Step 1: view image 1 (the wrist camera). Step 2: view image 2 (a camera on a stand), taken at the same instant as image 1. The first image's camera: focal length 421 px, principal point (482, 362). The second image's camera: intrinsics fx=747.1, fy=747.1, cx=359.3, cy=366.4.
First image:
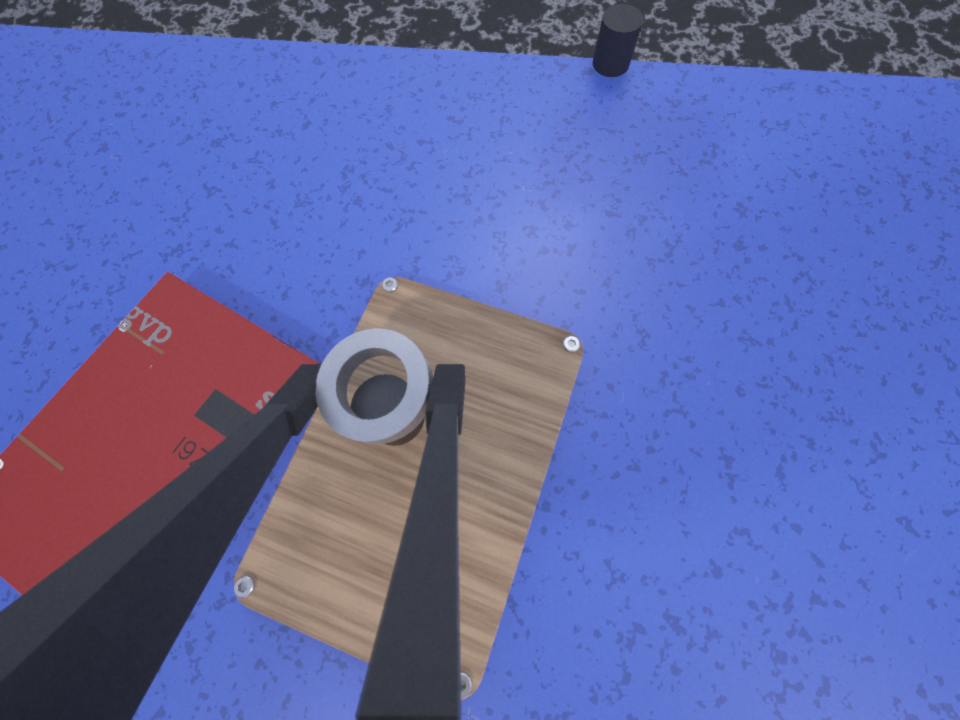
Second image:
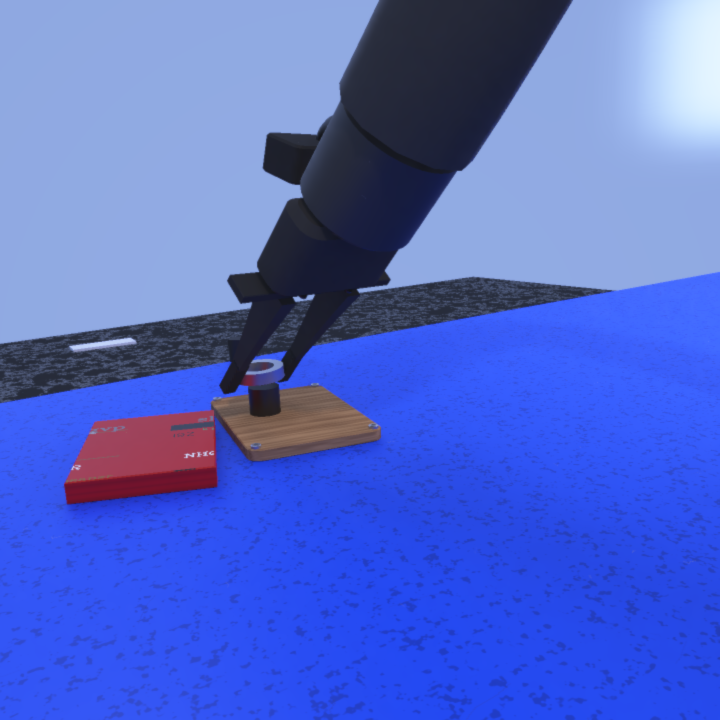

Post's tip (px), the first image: (383, 405)
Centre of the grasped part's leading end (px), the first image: (380, 388)
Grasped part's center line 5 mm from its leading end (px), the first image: (375, 385)
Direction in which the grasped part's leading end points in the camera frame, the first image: [0.09, 0.28, 0.96]
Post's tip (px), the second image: (263, 386)
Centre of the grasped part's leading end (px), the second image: (259, 378)
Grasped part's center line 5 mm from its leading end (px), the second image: (258, 370)
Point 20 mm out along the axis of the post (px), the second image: (261, 356)
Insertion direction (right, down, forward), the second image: [0.04, 0.97, 0.23]
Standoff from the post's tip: 4.8 mm
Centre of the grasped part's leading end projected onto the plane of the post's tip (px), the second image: (259, 384)
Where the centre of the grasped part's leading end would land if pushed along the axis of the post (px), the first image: (384, 392)
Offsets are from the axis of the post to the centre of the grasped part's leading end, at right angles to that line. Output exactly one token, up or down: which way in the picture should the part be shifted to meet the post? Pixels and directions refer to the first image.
down
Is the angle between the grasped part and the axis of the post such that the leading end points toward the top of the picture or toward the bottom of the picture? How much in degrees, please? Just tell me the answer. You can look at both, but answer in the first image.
Up, 2°
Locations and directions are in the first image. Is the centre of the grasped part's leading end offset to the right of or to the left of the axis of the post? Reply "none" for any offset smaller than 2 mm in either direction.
none
